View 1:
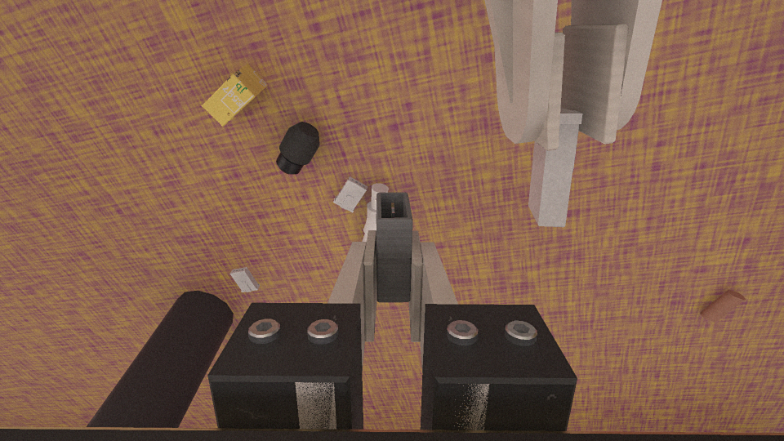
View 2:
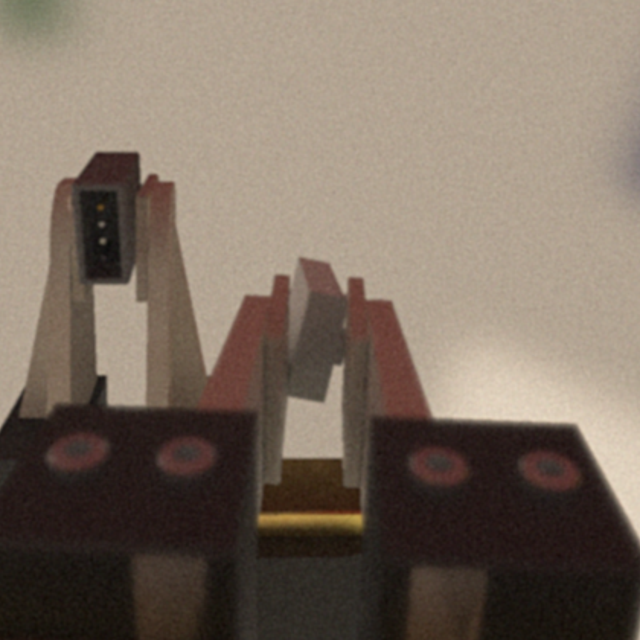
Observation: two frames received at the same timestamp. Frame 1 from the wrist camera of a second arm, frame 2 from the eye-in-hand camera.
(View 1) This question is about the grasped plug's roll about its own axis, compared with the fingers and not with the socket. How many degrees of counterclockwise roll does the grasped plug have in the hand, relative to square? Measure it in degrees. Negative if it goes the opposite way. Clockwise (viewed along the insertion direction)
-11
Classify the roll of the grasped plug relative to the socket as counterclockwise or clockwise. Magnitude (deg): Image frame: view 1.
12° clockwise
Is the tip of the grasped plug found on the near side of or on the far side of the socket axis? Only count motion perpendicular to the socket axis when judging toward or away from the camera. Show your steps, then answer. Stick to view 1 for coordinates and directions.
View 1: tip at (545, 216), socket at (393, 204)
View 2: tip at (304, 299), socket at (100, 235)
Let g be the gap along the axis, d the offset away from view 1's camera, and s the offset to the right in view 1
s ≈ 36.1 mm
In view 1 it looks -2.3 mm out along the axis: 0.92 g + 0.38 d - 0.07 s = -2.3
In view 2 it looks -4.4 mm out along the axis: 0.36 g - 0.91 d - 0.22 s = -4.4
Solving: g = 1.6 mm, d = -3.3 mm
Final answer: Near side
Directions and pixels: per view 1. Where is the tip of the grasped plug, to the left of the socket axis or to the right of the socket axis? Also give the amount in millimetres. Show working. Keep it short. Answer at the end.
Tip at (545, 216), socket at (393, 204)
Gap along the axis ≈ 1.8 mm
Pushed straight in, it lands at (543, 223)
Its miss has a component of 151.2 px right
Scale that way ≈ 4.19 px/mm
Offset = 151.2 / 4.19 = 36.1 mm
Final answer: 36.1 mm right
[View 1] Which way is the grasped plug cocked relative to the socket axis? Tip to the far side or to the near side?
Near side
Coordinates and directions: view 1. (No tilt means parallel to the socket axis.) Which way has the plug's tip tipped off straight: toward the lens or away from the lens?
Toward the lens, by 6°.
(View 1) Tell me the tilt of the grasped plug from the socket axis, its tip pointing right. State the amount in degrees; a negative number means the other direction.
2
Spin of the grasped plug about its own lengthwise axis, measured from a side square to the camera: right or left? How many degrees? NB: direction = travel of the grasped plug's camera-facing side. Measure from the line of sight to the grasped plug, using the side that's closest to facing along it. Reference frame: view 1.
11° right
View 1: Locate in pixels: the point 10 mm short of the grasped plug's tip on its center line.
(550, 173)
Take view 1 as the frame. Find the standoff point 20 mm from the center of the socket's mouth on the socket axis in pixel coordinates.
(394, 125)
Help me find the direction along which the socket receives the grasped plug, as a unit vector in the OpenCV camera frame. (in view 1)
[-0.01, 0.90, 0.43]
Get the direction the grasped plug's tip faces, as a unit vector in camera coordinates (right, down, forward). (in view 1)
[0.01, 0.95, 0.32]
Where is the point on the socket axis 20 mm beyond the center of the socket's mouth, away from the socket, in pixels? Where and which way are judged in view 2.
(79, 281)
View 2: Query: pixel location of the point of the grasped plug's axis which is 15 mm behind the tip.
(312, 328)
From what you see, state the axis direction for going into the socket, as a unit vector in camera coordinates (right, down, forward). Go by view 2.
[-0.09, -0.34, 0.94]
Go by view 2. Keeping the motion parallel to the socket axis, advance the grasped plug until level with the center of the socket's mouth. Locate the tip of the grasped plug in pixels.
(303, 295)
